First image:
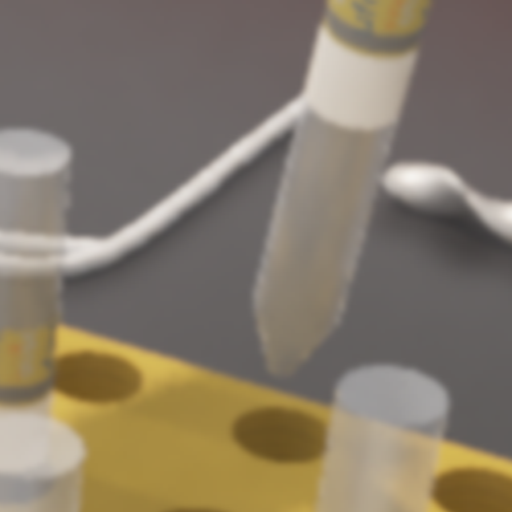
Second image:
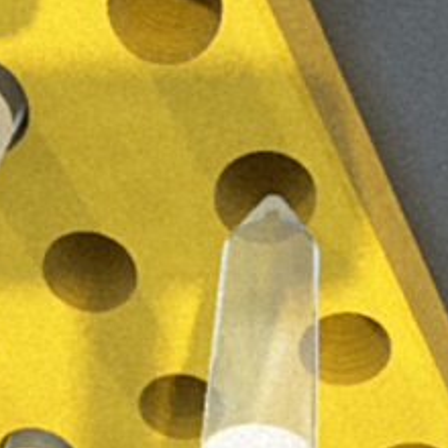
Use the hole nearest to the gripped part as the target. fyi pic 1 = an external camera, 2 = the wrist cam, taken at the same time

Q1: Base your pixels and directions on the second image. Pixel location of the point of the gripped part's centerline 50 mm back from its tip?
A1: [260, 427]
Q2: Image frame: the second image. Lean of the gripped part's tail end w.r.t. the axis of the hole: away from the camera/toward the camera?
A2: Away
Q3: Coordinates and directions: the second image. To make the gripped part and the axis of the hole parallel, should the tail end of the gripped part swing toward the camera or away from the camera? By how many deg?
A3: Toward, 8°
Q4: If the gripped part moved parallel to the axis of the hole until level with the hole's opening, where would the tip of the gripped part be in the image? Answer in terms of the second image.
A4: [274, 175]
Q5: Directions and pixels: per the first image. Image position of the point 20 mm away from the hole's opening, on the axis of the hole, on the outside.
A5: [297, 339]
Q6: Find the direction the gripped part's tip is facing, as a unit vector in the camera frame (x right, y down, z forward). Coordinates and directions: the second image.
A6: [0.09, -0.74, 0.67]
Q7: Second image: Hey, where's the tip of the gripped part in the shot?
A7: [273, 204]
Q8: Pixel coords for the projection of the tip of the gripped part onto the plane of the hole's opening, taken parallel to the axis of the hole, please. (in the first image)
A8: [272, 420]
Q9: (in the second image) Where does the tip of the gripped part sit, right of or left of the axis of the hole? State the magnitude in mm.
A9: Right, 2 mm
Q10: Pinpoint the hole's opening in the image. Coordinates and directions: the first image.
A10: [283, 434]
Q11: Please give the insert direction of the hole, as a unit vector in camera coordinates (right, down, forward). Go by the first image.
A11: [-0.07, 0.75, 0.65]
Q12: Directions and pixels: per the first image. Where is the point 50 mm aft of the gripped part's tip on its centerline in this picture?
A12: [343, 134]
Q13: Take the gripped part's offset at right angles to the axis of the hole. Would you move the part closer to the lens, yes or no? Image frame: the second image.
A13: No
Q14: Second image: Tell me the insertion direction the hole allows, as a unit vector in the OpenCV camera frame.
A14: [0.09, -0.63, 0.77]
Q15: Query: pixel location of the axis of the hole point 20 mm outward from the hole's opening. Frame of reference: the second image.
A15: [261, 256]
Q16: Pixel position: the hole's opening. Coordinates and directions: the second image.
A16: [264, 198]
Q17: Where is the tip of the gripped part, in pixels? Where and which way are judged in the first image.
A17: [280, 369]
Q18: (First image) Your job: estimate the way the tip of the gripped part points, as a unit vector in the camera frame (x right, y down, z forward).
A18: [-0.14, 0.66, 0.73]
